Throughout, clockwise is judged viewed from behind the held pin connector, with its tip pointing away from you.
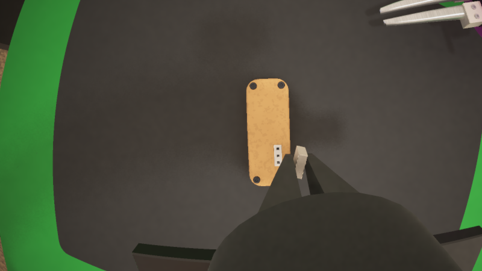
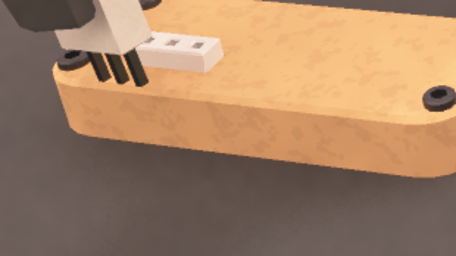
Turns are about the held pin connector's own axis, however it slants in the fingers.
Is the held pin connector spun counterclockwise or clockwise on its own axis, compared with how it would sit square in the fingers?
Clockwise
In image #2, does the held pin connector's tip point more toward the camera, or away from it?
Away
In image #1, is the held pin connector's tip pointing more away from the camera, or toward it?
Away
